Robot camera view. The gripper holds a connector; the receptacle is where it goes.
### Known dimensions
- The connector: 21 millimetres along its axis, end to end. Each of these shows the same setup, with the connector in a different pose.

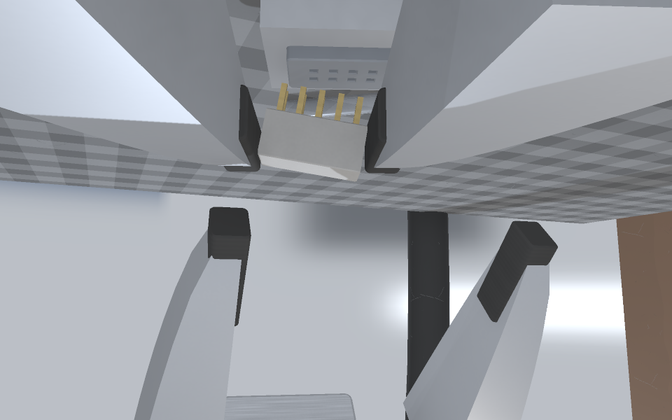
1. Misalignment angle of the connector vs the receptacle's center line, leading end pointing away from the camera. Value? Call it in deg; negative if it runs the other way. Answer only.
1
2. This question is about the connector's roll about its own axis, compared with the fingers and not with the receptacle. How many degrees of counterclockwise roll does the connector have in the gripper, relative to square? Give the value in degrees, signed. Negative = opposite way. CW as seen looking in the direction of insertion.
0
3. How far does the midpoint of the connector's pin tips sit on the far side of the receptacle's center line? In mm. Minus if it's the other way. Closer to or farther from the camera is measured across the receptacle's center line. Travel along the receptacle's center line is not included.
4.3
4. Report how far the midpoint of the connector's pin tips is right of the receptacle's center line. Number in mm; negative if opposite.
-7.8
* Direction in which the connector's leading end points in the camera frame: [0.17, -0.97, 0.17]
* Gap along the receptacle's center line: 3.5 mm

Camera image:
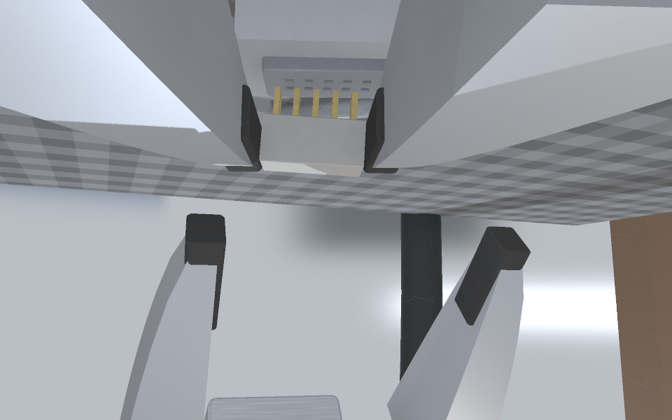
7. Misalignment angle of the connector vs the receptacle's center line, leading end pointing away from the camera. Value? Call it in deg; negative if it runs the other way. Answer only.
0
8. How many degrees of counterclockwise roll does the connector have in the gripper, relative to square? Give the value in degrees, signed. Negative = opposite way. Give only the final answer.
0
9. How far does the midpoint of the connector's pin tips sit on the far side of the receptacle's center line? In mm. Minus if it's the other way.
0.8
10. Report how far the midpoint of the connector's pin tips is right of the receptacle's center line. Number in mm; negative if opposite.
-2.9
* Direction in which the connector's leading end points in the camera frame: [0.06, -0.99, 0.16]
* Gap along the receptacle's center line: 2.1 mm

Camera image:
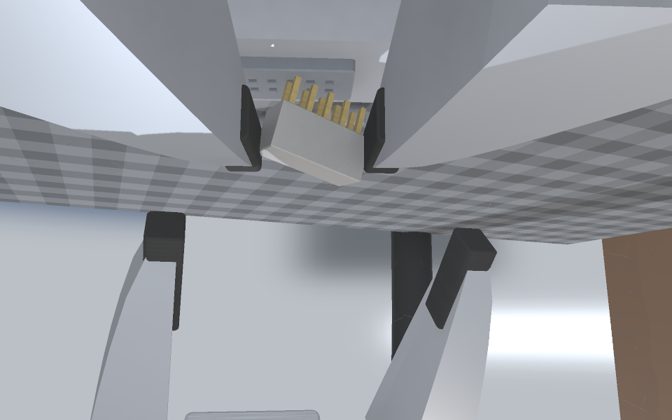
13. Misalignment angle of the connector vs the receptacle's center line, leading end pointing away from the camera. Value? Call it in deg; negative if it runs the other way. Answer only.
0
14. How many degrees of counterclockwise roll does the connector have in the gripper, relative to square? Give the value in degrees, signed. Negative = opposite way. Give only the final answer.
-27
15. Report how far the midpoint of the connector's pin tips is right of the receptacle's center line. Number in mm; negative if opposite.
9.6
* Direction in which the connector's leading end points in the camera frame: [0.24, -0.95, 0.22]
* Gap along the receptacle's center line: 2.8 mm

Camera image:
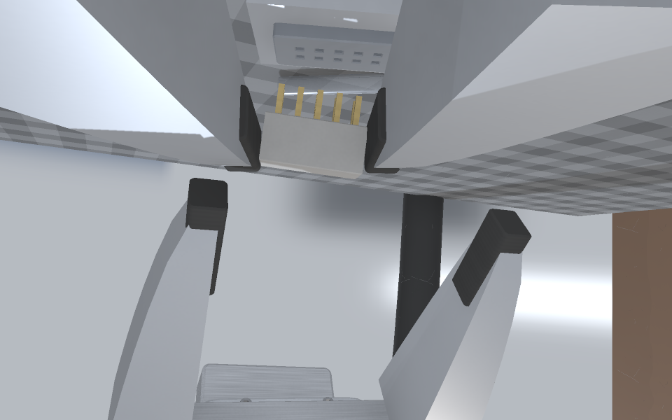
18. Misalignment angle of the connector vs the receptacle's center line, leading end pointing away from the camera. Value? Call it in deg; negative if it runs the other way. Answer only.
-3
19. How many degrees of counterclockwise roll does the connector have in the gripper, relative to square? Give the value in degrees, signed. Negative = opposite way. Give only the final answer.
-4
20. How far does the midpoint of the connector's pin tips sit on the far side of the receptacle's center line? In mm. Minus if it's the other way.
2.0
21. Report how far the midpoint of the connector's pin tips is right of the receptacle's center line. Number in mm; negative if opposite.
-4.2
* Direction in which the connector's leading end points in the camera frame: [0.13, -0.99, 0.06]
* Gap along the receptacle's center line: 9.7 mm

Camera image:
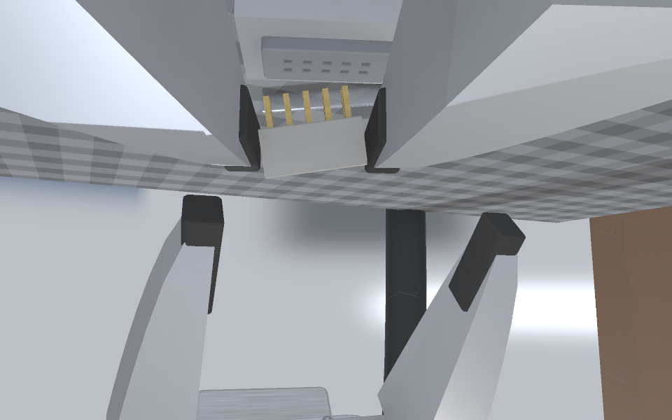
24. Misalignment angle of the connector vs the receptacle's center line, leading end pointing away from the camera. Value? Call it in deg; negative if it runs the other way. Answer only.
-14
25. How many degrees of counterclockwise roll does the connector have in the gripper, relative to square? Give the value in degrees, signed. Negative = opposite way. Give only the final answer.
-1
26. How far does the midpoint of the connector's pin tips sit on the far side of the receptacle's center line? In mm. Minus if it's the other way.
-0.9
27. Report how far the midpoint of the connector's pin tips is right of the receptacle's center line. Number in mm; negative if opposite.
-5.4
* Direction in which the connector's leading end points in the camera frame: [-0.13, -0.99, -0.09]
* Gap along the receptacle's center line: 7.4 mm
